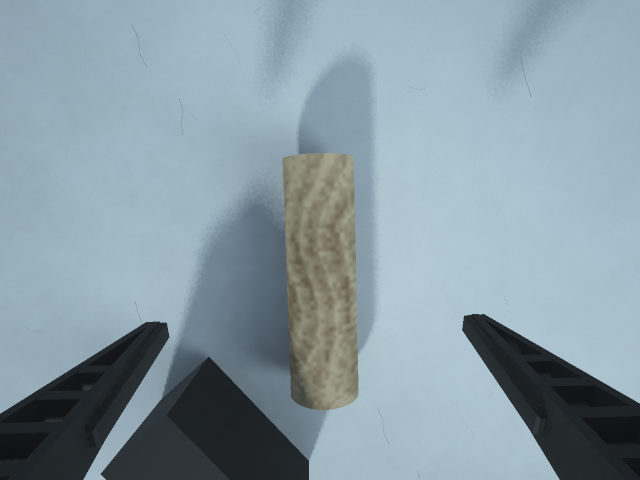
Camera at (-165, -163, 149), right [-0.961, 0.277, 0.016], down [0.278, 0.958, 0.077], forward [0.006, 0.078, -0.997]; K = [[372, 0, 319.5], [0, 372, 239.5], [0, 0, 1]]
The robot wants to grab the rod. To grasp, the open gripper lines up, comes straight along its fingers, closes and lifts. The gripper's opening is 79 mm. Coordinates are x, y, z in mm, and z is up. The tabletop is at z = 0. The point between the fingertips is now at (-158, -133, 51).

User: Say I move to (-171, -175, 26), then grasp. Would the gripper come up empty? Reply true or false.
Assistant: true

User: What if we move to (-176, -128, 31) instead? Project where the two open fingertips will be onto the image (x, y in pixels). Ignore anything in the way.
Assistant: (251, 307) and (494, 301)

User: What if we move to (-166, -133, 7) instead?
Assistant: (234, 287) and (439, 282)
